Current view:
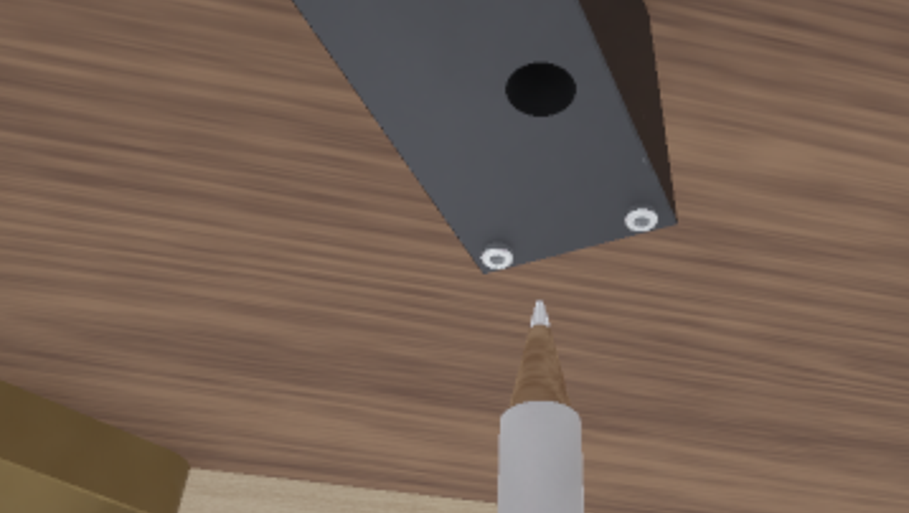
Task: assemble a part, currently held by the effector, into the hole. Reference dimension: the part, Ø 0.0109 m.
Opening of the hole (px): (540, 90)
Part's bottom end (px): (539, 303)
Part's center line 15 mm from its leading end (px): (540, 389)
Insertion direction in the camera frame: [0.00, -0.70, 0.71]
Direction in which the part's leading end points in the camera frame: [0.00, -0.70, 0.72]
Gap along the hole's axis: 30 mm
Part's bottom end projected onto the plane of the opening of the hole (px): (540, 163)
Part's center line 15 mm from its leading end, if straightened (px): (539, 389)

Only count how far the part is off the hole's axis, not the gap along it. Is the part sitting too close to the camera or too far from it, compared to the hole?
Too far

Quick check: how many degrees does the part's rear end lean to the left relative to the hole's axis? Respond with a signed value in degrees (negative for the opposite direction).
-0.2
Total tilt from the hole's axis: 0.6 degrees
